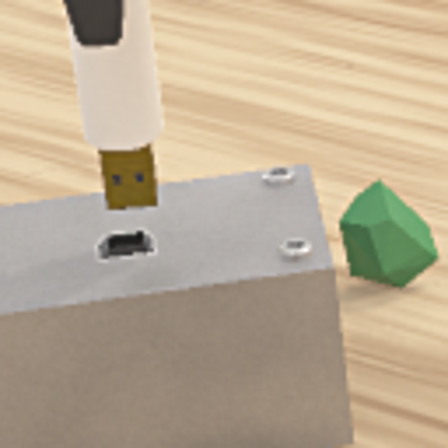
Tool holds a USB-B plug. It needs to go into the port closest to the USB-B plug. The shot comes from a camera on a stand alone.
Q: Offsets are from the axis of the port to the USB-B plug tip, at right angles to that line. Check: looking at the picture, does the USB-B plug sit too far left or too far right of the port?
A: Too far right
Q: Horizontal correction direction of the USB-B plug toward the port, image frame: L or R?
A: L
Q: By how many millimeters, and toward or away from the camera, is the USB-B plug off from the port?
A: 2 mm toward the camera.
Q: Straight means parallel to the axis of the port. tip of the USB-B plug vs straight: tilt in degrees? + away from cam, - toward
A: +6°
